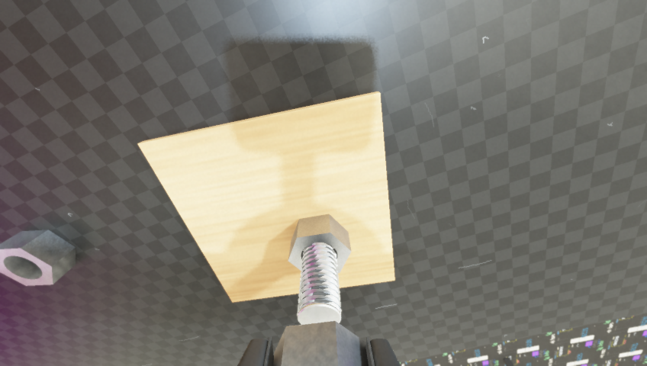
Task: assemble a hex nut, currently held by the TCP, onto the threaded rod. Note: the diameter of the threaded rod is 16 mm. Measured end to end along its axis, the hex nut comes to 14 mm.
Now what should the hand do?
It's lined up and straight, so slide it straight on.
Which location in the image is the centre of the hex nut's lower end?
(319,346)
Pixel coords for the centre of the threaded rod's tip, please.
(319,319)
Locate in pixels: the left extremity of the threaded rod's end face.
(298,319)
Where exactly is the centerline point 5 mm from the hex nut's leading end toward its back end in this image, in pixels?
(319,364)
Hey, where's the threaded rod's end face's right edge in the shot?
(340,319)
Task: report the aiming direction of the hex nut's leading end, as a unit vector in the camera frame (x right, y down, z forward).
[0.00, -0.48, 0.88]
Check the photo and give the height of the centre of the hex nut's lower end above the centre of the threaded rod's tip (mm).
8.7
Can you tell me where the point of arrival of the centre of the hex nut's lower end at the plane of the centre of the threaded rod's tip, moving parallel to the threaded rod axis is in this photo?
(319,319)
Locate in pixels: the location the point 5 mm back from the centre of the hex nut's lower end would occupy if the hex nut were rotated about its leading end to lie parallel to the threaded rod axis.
(319,364)
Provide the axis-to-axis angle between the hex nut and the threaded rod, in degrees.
0.1
